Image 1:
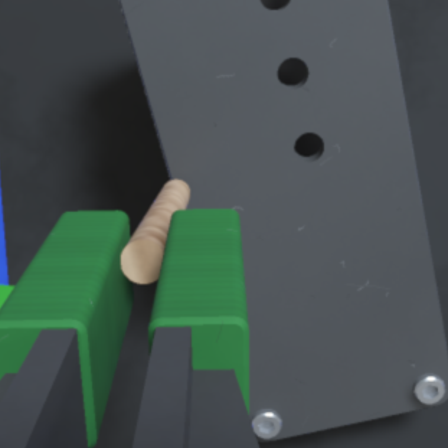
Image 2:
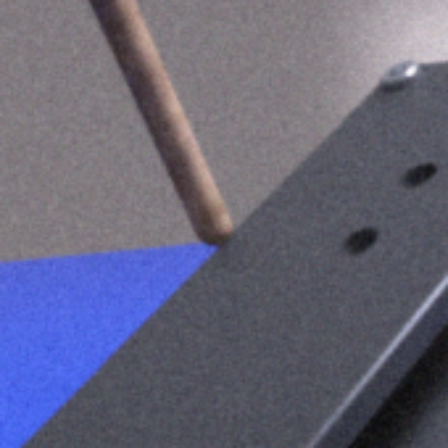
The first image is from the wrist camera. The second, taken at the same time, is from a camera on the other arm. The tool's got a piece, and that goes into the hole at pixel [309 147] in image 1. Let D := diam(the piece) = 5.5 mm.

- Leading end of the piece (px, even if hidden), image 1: (177, 191)
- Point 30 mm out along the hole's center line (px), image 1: (330, 191)
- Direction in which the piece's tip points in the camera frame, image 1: [0.01, -0.20, 0.98]
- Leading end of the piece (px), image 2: (220, 243)
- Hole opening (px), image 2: (358, 242)
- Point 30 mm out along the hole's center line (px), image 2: (249, 39)
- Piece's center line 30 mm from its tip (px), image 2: (134, 51)
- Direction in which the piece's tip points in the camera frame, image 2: [0.33, 0.80, 0.50]
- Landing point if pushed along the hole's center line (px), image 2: (221, 244)
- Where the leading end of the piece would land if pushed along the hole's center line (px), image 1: (177, 191)

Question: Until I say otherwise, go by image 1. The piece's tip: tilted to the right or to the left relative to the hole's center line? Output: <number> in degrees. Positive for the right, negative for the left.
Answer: 0

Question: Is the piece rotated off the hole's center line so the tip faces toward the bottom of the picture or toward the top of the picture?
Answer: Down

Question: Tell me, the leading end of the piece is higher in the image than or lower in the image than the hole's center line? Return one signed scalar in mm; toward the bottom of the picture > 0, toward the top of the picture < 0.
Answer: 8.8

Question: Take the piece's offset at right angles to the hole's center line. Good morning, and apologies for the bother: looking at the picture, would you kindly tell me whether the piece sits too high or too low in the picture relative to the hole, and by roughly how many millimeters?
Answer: Too low, by 8.8 mm
